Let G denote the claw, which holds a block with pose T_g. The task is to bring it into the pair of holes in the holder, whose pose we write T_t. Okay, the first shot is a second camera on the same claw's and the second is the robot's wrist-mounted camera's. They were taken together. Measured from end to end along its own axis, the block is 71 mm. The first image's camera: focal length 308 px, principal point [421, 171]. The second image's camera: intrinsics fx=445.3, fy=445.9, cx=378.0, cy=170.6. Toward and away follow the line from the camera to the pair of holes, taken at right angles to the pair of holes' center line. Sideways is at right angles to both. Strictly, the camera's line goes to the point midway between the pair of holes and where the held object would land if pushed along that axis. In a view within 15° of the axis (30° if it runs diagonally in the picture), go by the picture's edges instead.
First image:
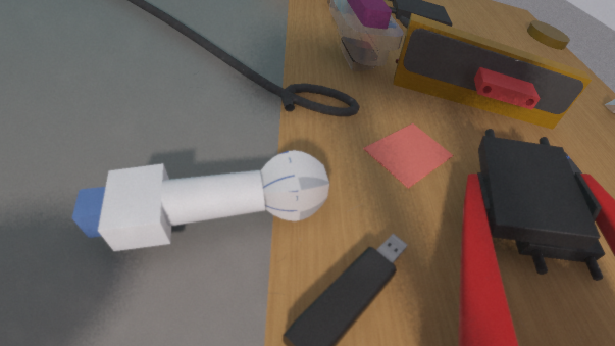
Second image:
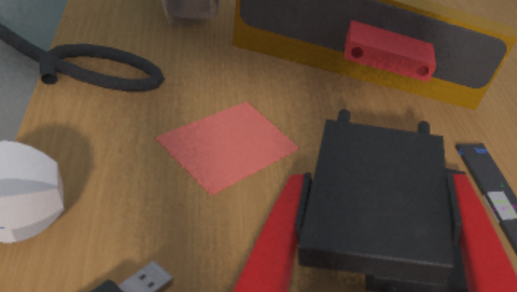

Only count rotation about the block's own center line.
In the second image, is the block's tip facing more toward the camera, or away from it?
Away
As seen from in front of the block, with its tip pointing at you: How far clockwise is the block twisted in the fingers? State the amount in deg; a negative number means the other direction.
-8
